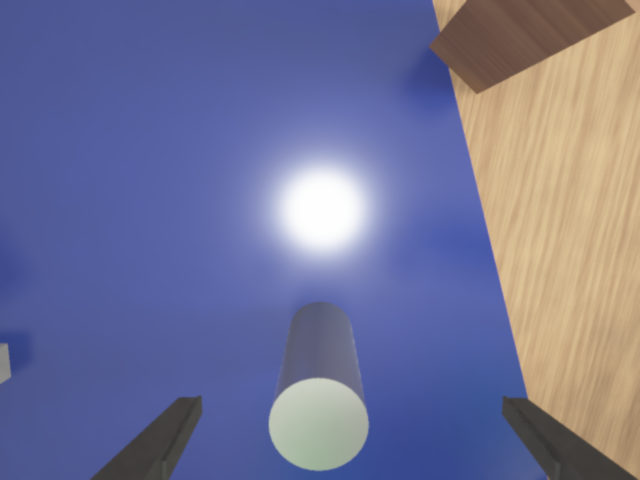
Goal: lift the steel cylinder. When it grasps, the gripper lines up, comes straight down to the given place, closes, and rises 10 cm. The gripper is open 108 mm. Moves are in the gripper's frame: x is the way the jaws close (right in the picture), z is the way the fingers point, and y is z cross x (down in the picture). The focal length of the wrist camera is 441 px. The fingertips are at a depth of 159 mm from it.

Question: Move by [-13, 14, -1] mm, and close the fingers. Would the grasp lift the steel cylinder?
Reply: No.

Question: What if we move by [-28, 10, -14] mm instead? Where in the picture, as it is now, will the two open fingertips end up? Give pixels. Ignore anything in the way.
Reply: [109, 454] and [433, 455]
